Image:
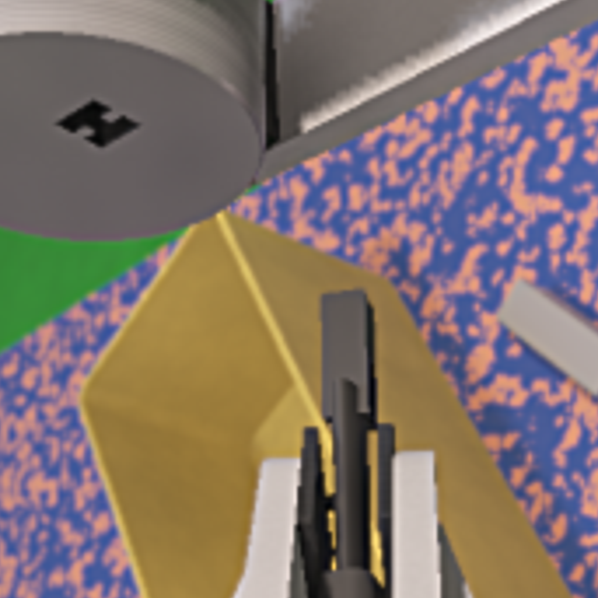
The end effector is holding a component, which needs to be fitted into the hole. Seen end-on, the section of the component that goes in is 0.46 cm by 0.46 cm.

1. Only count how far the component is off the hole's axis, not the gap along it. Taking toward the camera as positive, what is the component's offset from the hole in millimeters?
-28 mm
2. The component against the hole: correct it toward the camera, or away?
toward the camera
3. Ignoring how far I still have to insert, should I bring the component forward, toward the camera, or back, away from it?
I should bring it forward.
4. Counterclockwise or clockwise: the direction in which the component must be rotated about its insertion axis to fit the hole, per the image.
counterclockwise
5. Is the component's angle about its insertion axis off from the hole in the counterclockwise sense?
No.
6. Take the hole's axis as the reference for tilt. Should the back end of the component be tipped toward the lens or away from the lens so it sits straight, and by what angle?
Away from the lens, 2°
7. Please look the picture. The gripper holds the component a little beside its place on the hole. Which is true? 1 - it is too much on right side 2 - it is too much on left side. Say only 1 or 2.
1
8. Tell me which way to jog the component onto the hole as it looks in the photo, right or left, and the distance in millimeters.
Left, 23 millimeters
